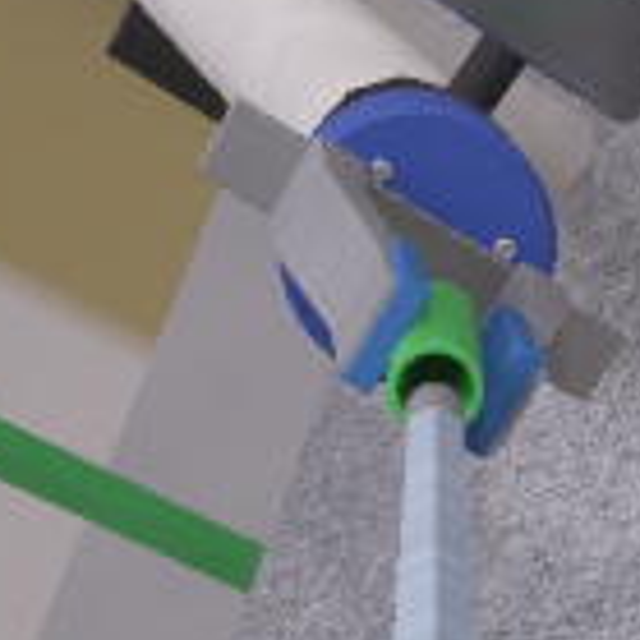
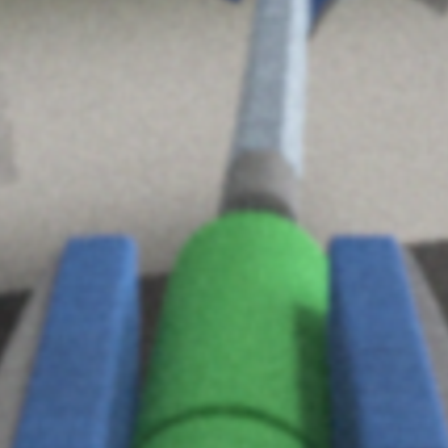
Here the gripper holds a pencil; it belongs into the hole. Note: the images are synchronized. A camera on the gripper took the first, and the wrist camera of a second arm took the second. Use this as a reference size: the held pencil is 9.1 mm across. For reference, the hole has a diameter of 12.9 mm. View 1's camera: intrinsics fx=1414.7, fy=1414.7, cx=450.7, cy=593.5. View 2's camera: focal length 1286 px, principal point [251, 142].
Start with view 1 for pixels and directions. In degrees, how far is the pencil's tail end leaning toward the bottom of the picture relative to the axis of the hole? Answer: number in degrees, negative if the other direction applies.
0
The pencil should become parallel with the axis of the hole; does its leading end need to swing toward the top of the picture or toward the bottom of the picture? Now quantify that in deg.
0°
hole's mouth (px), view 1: [435, 390]
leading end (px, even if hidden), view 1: [435, 410]
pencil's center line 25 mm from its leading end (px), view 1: [434, 458]
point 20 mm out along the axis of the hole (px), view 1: [435, 425]
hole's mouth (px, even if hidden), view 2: [250, 283]
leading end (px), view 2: [256, 231]
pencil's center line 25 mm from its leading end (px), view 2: [266, 144]
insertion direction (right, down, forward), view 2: [-0.05, 0.38, -0.92]
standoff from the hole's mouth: 12 mm
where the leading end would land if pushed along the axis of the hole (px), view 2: [250, 283]
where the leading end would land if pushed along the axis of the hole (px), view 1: [435, 390]
